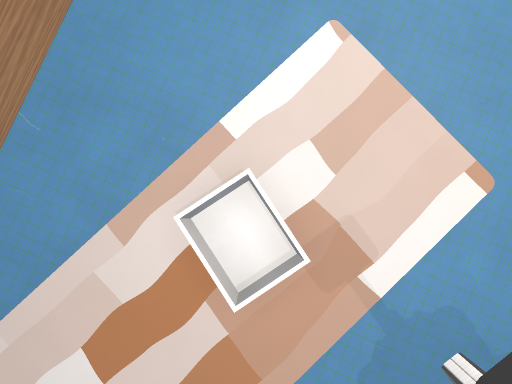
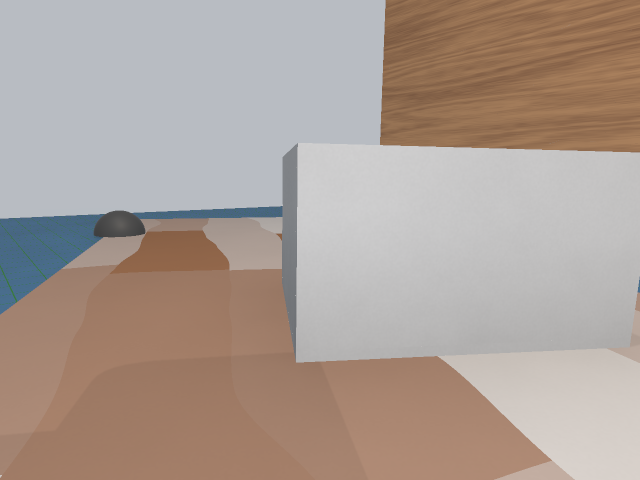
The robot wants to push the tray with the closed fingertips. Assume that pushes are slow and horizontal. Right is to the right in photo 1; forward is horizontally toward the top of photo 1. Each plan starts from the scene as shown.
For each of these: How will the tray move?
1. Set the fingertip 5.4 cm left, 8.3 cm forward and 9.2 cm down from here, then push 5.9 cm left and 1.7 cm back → It slides, and turns clockwise by about 15° (seen from above).
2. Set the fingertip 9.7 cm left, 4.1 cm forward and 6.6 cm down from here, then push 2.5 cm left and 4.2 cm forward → It slides, and turns counterclockwise by about 15° (seen from above).
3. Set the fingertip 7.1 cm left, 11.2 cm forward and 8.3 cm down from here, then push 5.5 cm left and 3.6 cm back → It slides, and turns clockwise by about 30° (seen from above).
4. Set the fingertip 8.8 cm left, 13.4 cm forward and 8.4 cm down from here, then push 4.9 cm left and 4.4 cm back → It slides, and turns clockwise by about 30° (seen from above).
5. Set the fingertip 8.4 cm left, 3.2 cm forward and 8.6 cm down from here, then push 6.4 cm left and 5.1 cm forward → It slides along with almost no turn.
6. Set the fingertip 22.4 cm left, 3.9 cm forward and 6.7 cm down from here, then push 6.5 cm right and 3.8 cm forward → It slides, and turns counterclockwise by about 15° (seen from above).
